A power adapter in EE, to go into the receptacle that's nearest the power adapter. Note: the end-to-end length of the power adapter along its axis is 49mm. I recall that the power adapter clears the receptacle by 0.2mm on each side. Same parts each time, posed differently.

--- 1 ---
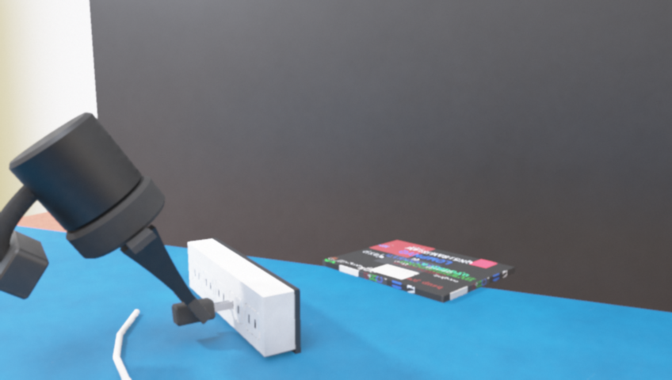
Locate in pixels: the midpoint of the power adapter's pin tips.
[231, 303]

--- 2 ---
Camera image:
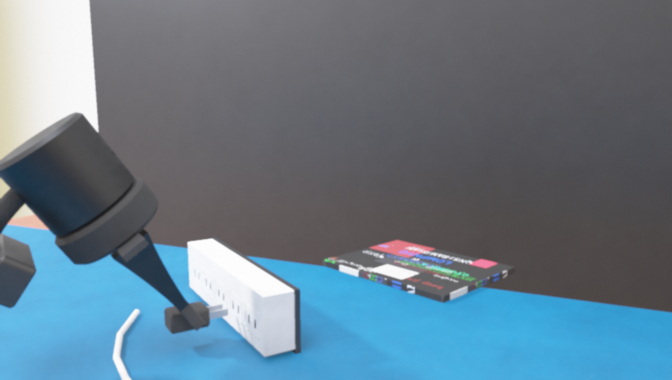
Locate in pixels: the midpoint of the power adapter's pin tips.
[225, 309]

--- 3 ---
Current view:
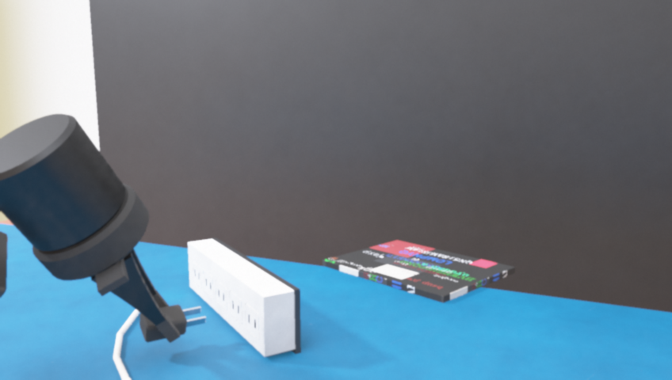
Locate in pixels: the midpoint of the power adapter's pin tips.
[203, 314]

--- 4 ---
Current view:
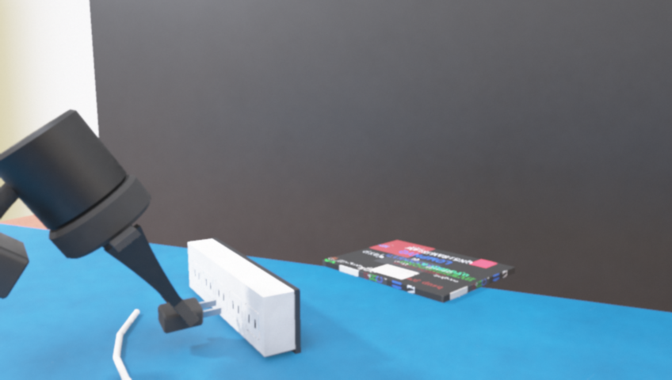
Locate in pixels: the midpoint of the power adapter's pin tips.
[218, 306]

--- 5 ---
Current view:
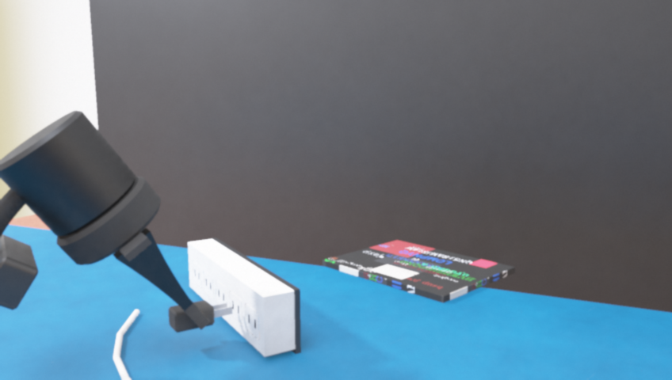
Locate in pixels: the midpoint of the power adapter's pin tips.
[229, 308]

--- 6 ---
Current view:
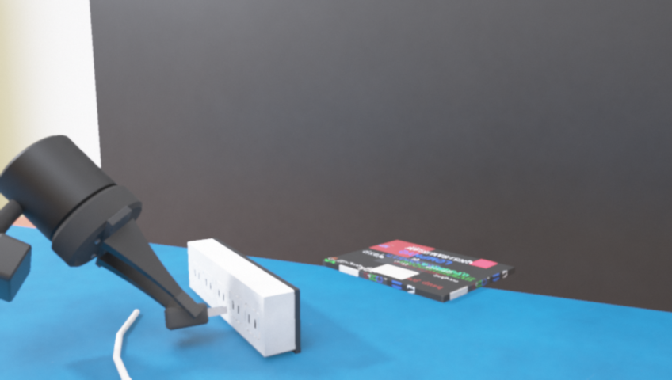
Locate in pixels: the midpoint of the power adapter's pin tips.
[225, 309]

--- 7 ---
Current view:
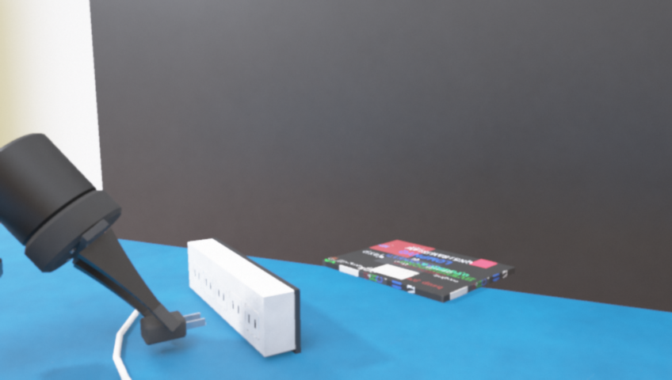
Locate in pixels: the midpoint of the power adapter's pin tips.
[202, 318]

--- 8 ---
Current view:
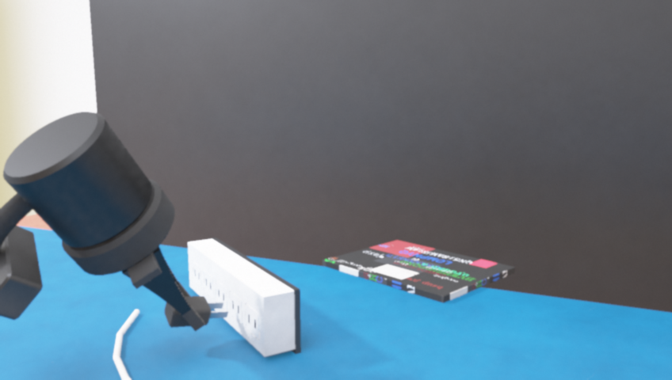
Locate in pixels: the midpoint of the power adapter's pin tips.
[225, 309]
